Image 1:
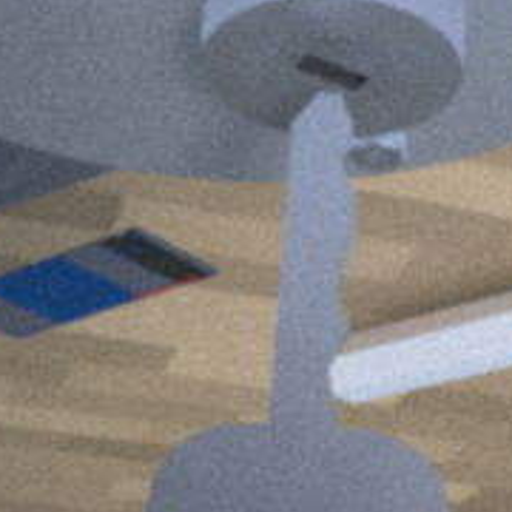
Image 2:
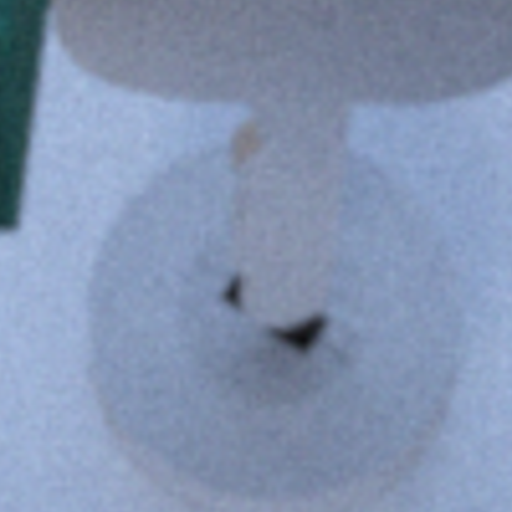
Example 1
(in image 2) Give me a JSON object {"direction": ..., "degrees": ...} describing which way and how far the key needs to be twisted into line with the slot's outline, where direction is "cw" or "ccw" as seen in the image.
{"direction": "cw", "degrees": 35}

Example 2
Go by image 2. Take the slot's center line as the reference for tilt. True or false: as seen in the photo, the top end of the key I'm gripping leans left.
False

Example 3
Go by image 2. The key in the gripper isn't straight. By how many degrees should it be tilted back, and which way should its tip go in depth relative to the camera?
2°, tip away from the camera

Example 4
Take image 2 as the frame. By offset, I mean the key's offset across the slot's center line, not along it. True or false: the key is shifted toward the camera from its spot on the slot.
True
